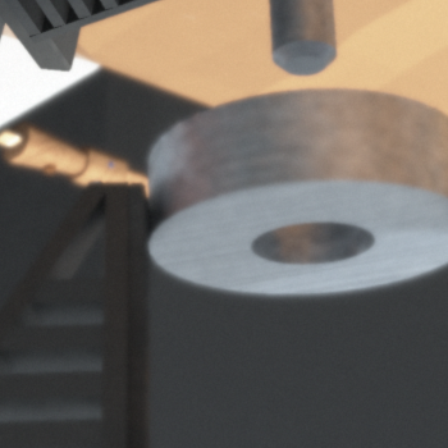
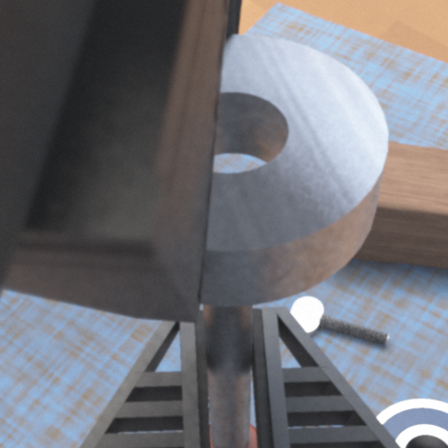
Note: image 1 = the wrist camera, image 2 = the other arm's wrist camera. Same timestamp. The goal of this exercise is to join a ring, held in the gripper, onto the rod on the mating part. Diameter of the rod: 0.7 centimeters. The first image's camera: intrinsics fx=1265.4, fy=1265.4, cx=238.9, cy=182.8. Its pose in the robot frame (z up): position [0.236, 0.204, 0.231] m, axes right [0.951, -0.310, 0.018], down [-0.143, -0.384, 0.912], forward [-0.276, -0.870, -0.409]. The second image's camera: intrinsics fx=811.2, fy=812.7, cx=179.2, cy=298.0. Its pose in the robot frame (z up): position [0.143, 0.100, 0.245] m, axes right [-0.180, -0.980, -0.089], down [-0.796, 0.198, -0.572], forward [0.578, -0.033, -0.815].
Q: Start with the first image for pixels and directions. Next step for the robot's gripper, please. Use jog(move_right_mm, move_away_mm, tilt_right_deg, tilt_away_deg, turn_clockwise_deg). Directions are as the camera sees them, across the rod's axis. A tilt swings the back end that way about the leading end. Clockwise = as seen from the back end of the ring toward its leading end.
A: jog(0.3, -0.7, 0, 0, 0)
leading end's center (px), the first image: (307, 159)
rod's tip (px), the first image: (305, 66)
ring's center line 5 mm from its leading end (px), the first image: (310, 203)
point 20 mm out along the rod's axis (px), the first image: (315, 242)
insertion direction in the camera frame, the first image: [-0.03, -0.92, 0.38]
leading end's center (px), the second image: (230, 191)
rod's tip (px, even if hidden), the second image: (226, 246)
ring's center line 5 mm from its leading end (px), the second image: (230, 160)
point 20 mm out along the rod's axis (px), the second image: (223, 128)
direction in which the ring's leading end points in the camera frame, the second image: [0.06, 0.59, 0.81]
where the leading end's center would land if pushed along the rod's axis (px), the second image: (231, 249)
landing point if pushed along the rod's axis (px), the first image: (302, 69)

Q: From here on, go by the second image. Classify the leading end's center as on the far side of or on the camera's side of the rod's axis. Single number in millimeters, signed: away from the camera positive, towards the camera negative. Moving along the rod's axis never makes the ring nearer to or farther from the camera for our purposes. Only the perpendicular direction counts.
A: -0.4

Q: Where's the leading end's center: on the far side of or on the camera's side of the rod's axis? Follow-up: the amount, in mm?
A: 0.4 mm to the camera's side
